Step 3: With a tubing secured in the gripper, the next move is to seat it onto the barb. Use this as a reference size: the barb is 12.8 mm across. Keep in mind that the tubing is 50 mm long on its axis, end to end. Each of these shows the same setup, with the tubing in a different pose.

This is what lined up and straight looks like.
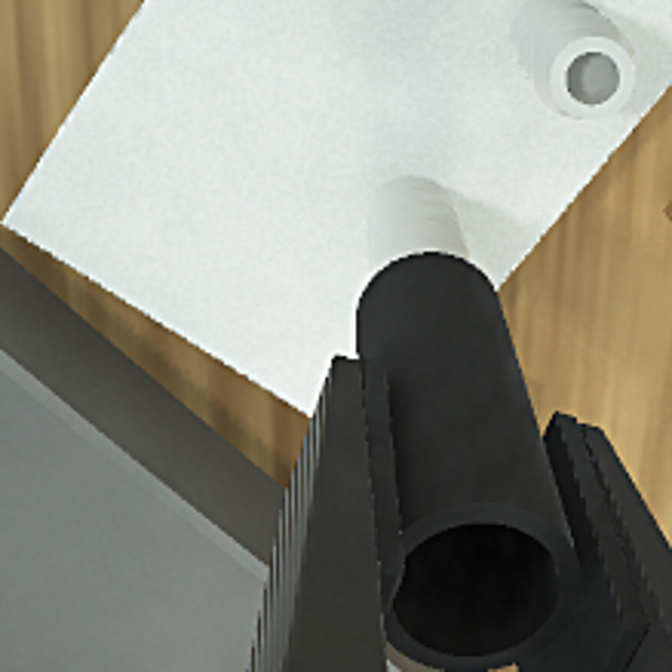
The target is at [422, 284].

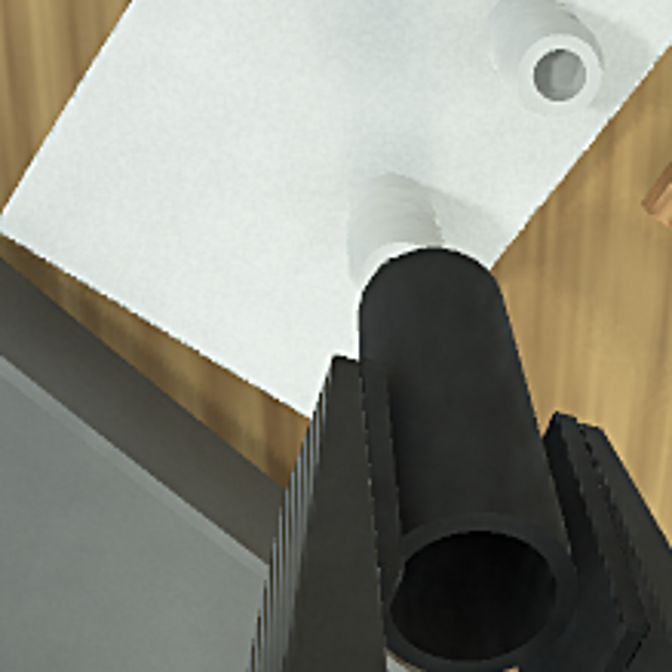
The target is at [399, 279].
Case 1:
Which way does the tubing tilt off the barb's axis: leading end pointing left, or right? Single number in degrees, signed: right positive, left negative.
+1
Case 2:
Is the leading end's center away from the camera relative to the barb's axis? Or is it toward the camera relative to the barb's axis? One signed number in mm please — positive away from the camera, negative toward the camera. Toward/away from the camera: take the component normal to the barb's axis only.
-1
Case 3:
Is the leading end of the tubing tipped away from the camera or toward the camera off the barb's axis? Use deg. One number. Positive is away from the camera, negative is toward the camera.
-1
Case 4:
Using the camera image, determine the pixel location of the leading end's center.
[431, 314]

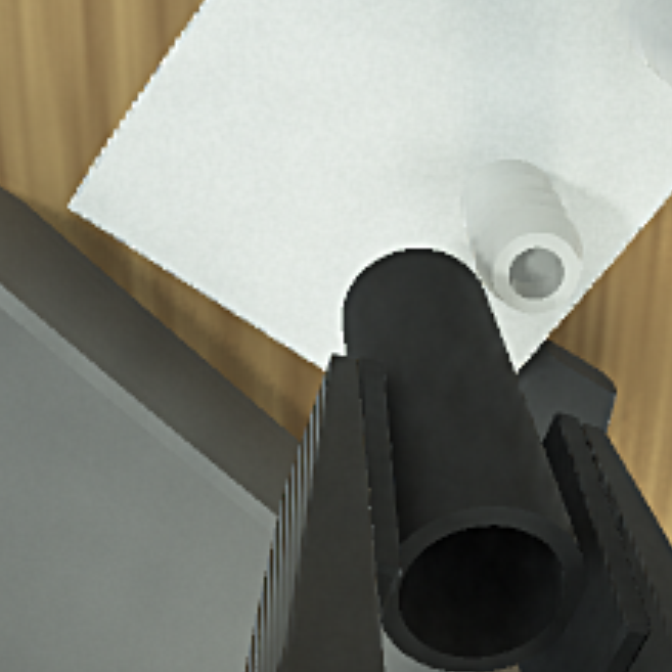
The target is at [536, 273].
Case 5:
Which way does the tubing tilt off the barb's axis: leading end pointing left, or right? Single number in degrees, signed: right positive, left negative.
-2
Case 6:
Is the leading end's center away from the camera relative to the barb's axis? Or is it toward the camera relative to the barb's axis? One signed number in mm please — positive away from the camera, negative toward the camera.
+1
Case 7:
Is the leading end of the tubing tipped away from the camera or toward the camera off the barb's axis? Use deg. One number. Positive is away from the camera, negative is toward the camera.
-1
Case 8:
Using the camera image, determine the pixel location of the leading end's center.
[415, 315]

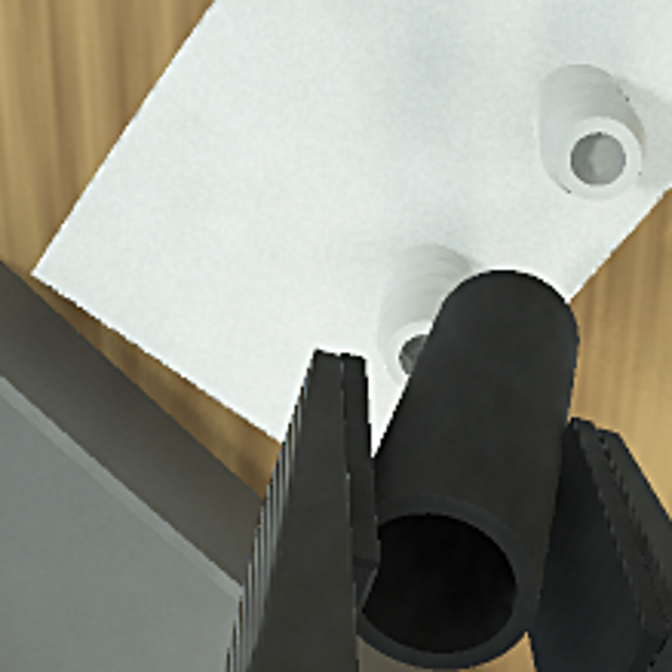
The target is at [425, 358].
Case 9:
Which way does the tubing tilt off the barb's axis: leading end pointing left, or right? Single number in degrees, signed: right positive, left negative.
+8
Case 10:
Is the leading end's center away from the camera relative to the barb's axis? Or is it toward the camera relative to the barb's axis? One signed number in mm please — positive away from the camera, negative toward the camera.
-6
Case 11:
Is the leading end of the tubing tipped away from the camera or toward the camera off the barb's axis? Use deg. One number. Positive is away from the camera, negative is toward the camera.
+2
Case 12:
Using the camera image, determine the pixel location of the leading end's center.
[506, 337]

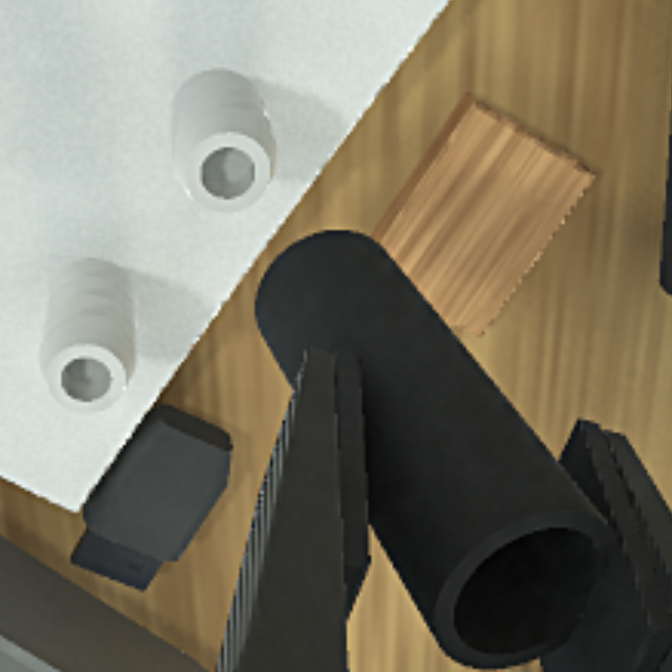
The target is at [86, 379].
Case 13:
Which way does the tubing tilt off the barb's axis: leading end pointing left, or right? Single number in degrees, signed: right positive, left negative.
-11
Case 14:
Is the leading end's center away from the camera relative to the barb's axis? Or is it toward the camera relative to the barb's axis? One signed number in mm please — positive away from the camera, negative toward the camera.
-15
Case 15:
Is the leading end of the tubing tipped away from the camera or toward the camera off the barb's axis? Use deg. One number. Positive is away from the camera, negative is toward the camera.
-4
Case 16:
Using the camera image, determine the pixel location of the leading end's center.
[326, 296]

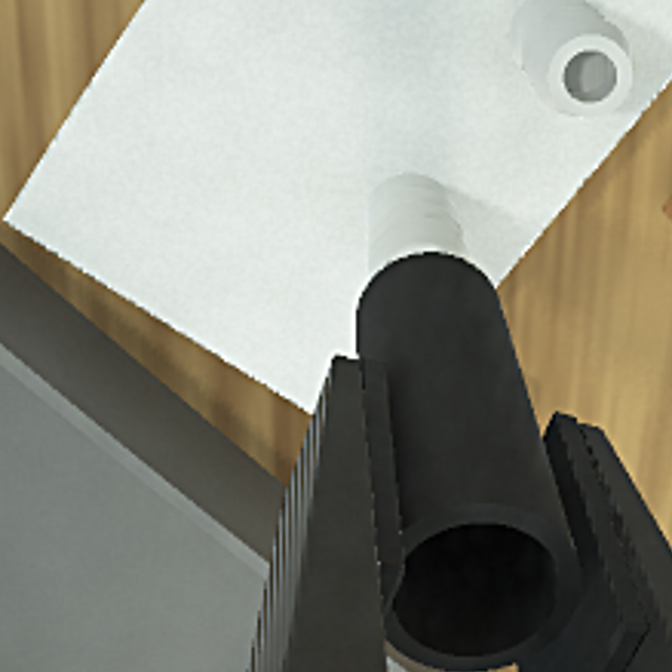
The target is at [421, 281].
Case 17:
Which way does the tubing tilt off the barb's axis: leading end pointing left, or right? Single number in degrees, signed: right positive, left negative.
0
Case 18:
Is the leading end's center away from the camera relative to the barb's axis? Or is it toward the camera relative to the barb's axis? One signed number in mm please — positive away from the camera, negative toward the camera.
0
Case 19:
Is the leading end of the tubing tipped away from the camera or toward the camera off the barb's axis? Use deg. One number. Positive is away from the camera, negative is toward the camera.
0
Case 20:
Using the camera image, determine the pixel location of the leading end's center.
[428, 319]

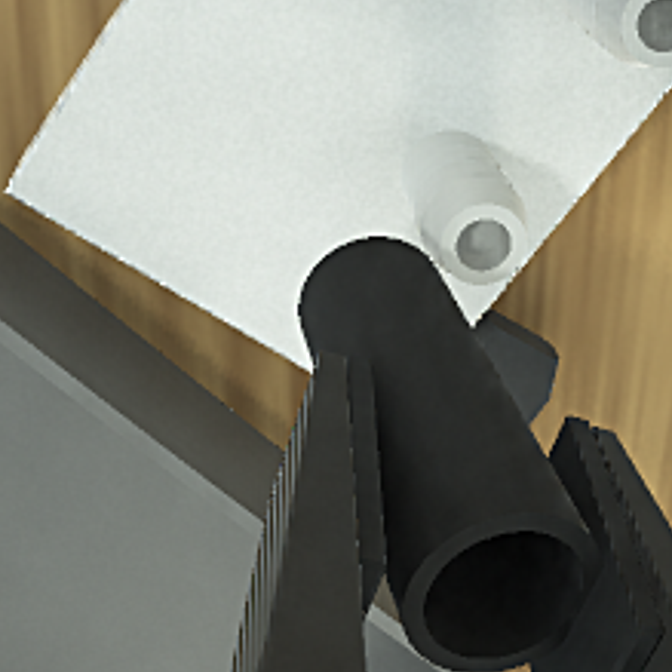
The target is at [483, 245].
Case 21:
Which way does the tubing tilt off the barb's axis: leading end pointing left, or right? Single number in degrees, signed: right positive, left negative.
-5
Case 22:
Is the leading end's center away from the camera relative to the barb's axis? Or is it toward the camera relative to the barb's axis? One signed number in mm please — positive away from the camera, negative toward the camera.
+1
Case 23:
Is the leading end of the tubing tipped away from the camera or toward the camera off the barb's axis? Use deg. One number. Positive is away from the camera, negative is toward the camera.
-4
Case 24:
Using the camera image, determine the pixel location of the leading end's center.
[371, 303]

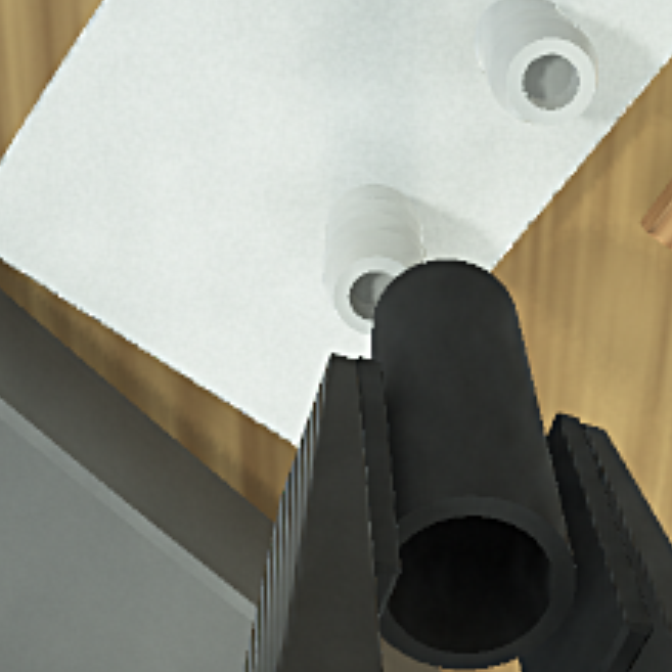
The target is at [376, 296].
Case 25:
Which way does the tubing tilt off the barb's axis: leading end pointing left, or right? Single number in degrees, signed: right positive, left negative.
+2
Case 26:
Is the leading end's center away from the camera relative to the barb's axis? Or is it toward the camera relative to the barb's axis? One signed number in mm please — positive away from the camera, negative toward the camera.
+2
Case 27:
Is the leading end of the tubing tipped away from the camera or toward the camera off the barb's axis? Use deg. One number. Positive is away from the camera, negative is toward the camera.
+1
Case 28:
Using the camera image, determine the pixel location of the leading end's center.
[445, 326]
